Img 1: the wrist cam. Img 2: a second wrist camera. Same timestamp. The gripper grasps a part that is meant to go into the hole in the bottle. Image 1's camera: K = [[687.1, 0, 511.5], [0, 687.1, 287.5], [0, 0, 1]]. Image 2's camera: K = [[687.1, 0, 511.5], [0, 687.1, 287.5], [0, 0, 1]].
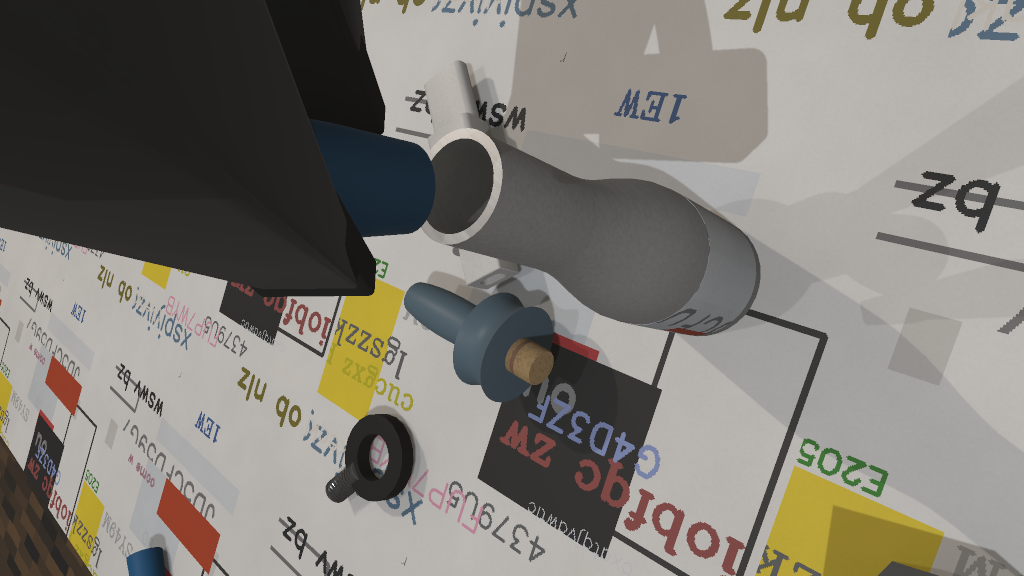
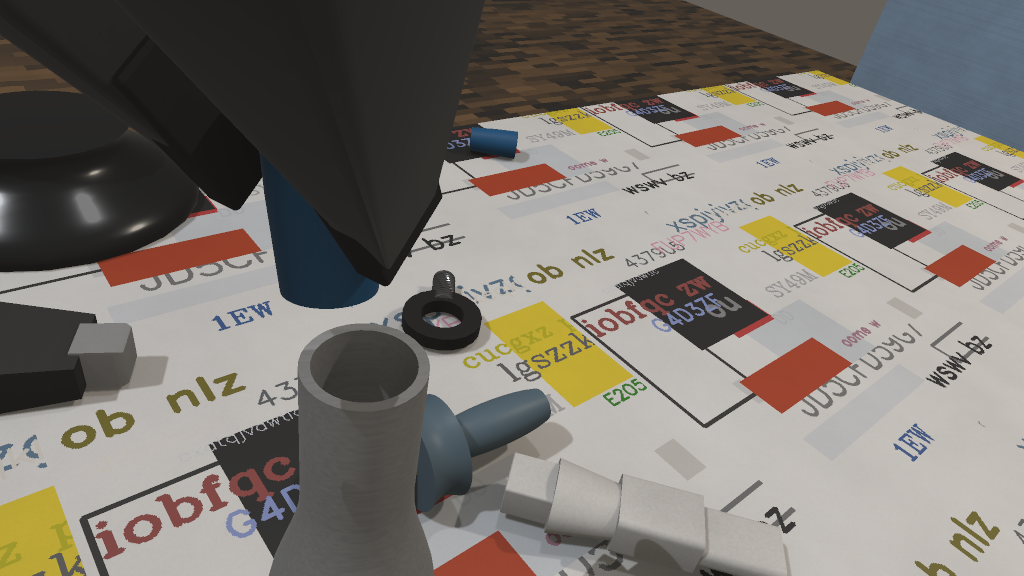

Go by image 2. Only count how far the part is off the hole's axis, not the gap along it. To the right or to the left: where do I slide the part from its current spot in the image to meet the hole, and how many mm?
To the right, 5.5 mm
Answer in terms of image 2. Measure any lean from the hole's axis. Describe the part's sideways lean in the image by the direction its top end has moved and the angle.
Left, 3°
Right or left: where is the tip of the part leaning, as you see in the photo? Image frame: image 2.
right
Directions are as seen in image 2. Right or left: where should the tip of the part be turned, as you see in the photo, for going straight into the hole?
left
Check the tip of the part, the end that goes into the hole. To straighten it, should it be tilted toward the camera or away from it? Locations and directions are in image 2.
Away from it
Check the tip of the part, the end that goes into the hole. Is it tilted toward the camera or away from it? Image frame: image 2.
Toward the camera
